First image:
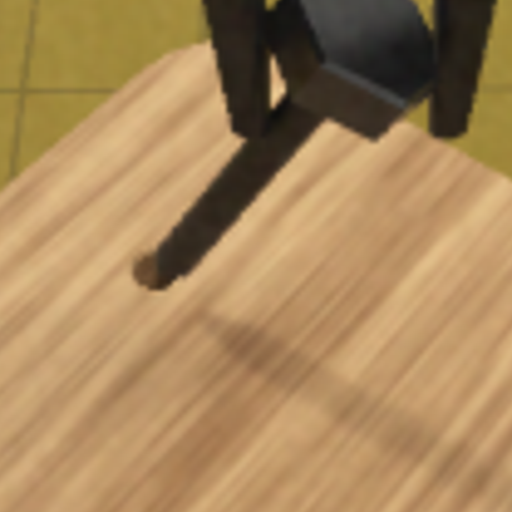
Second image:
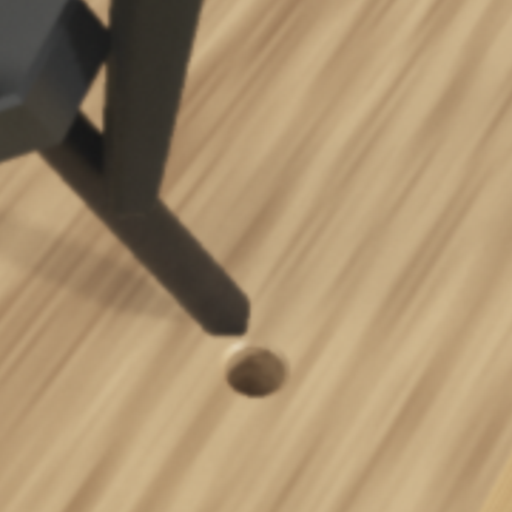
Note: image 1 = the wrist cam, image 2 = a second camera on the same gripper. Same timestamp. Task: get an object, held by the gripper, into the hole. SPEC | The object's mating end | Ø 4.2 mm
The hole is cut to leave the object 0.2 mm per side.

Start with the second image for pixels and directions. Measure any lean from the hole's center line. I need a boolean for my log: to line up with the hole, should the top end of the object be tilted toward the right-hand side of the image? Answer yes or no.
yes
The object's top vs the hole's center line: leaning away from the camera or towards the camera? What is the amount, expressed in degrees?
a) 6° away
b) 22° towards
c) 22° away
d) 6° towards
d
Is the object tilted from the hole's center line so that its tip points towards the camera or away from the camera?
Away
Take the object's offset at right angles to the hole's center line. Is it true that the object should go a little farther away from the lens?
No
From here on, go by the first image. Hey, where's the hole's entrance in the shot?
(155, 269)
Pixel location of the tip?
(162, 273)
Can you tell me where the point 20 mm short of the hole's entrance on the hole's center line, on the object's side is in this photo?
(145, 139)
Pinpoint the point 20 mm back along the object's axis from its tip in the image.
(259, 159)
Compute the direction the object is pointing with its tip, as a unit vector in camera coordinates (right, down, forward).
[-0.52, 0.61, 0.60]
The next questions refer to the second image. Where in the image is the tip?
(240, 328)
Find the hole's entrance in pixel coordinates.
(254, 368)
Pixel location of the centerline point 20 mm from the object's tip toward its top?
(114, 191)
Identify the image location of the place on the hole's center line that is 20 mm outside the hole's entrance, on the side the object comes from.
(268, 202)
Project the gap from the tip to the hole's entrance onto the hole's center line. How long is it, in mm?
2.4 mm
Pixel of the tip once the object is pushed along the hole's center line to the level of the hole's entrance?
(238, 347)
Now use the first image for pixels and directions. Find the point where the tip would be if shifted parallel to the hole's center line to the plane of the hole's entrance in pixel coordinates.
(163, 287)
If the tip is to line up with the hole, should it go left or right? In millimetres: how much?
0.7 mm left
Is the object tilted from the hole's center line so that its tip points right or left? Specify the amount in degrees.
28° left
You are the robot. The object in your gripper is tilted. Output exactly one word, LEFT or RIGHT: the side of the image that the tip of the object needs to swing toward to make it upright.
RIGHT
